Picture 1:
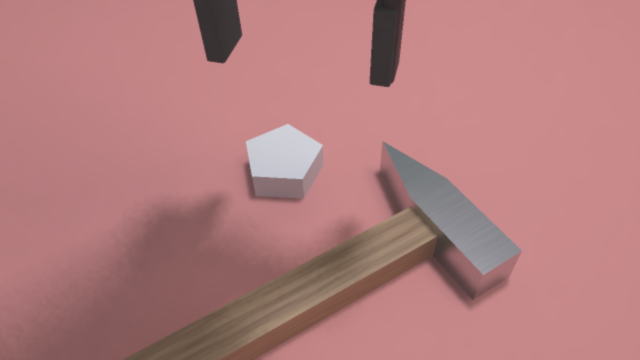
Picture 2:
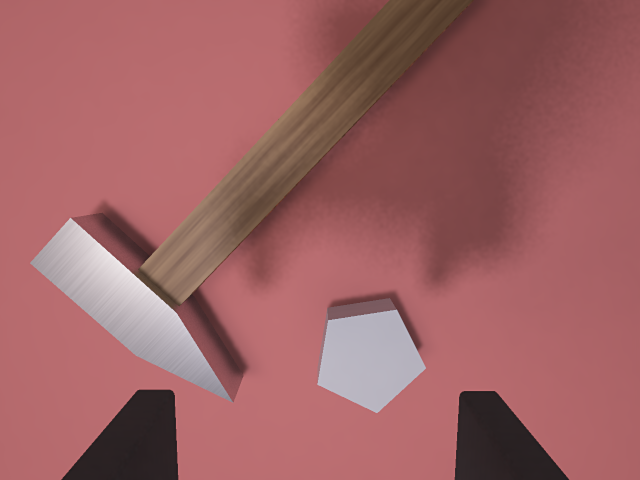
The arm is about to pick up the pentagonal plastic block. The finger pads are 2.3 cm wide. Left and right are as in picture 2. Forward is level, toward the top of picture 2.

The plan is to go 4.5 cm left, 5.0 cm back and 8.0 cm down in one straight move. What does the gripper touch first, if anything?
Nothing
